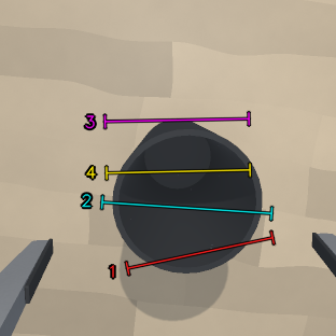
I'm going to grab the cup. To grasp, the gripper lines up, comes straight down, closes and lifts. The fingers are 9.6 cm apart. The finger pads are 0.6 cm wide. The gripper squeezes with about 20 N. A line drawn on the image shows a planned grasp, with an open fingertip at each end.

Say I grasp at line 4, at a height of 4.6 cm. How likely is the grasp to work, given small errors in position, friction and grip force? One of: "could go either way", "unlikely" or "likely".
likely
